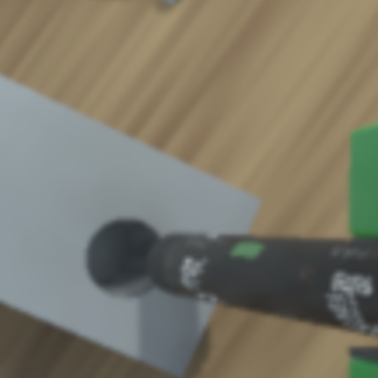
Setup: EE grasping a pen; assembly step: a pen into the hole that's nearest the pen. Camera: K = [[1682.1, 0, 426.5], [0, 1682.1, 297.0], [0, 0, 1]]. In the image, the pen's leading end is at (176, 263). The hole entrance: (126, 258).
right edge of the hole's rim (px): (166, 257)
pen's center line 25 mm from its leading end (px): (213, 268)
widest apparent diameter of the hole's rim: 82 px
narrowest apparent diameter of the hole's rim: 80 px
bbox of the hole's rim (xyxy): [85, 218, 166, 299]
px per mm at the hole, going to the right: 6.3
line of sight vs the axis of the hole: 11°
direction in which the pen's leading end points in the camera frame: [-0.35, -0.04, 0.94]
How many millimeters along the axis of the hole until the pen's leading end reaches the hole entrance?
Hard to tell from nearly end-on: probably 0 to 25 mm. A side view would settle it.
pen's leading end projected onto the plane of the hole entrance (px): (166, 260)
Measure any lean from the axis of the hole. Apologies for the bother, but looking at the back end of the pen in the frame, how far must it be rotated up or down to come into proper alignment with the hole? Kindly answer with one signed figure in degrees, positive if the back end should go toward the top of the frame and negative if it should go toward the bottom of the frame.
-3°
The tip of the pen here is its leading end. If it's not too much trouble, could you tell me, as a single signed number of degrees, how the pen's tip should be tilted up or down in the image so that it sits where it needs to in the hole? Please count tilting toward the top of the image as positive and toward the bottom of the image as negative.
+3°
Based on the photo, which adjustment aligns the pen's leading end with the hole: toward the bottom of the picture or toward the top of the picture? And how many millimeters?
up, 0.4 mm
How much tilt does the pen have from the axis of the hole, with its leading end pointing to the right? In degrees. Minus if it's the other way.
0
